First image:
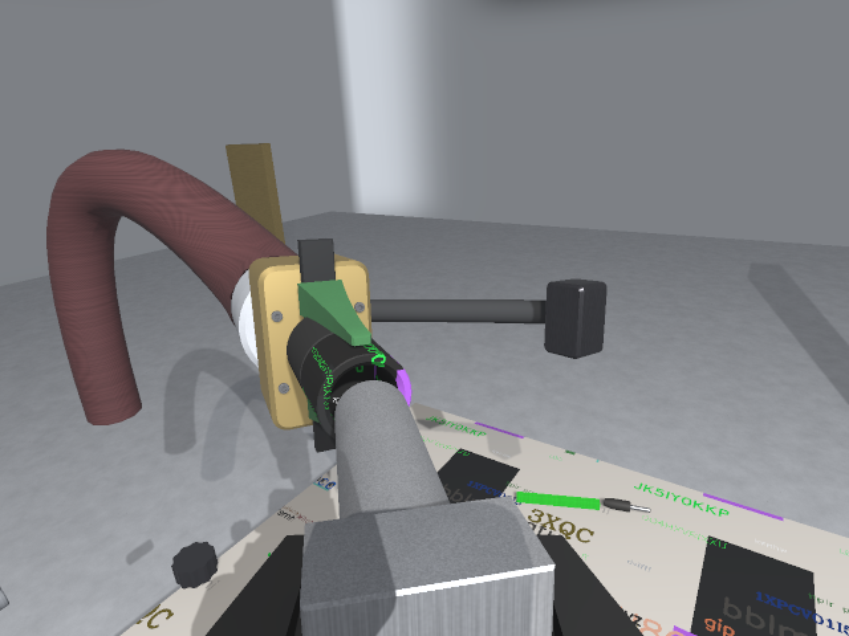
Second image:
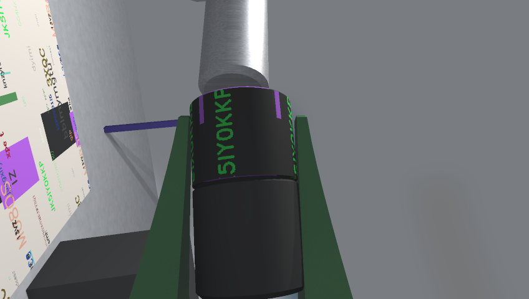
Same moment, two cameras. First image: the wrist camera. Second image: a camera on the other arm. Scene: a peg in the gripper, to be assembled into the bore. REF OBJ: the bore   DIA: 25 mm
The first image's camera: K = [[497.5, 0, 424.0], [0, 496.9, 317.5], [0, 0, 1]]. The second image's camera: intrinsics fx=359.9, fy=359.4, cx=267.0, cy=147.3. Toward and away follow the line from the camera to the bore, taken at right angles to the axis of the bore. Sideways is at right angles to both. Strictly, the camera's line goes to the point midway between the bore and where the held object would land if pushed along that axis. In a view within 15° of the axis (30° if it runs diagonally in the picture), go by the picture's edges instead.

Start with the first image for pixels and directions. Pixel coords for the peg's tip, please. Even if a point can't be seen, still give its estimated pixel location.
(371, 413)
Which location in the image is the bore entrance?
(366, 401)
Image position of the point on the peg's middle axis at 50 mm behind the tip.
(390, 495)
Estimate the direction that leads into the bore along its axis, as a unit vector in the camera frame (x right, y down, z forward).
[-0.41, -0.26, 0.87]
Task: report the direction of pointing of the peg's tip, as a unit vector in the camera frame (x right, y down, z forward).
[-0.19, -0.21, 0.96]
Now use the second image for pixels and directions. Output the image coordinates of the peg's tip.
(233, 92)
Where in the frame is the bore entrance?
(240, 106)
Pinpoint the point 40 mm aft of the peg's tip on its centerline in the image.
(236, 9)
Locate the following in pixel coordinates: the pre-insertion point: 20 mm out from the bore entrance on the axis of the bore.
(236, 53)
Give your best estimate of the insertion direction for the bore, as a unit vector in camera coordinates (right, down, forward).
[0.08, 0.97, -0.24]
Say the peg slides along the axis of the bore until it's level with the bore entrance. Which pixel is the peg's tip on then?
(234, 106)
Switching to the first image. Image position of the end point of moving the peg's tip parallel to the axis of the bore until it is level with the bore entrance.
(366, 406)
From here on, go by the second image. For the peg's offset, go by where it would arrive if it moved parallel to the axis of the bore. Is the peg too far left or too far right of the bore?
left
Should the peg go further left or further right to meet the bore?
right
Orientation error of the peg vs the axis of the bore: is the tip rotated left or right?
left
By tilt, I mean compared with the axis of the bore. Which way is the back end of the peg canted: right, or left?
It's canted right.
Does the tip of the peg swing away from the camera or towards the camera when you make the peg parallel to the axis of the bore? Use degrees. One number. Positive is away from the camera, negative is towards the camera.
+13.2
